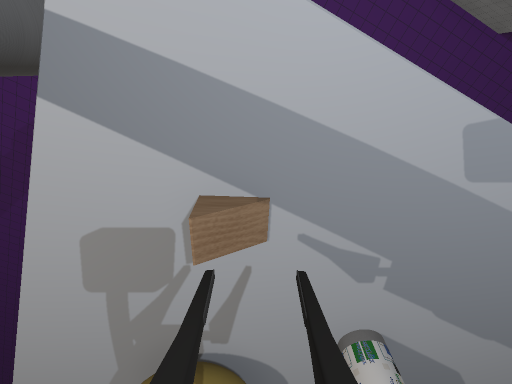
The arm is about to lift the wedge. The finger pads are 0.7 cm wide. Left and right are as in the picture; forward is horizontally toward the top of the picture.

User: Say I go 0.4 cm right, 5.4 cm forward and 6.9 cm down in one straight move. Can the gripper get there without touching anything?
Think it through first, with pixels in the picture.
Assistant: Path of the gripper's tip: [255, 273] to [260, 159]
Height above the table: 9.5 cm to 2.6 cm
Nothing is in the way.
Answer: Yes.
